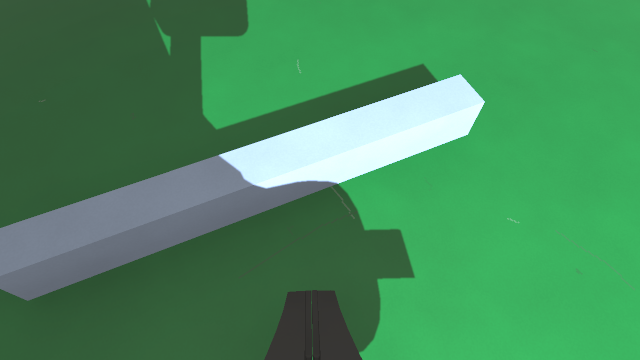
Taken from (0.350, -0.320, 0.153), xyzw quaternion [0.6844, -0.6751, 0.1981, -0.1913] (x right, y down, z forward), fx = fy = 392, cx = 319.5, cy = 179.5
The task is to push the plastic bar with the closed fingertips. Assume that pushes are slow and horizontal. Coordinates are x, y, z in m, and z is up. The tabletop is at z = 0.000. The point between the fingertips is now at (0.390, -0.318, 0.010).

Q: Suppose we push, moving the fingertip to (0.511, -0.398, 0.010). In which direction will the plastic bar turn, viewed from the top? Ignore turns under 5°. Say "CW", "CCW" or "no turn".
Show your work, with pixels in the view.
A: The push goes from (311, 295) to (468, 68).
In the view, it goes mostly up.
The center of mass is at (266, 175).
The push's line passes right of the center of mass.
Pushing up, right of the center of mass, turns it counterclockwise.
Answer: CCW
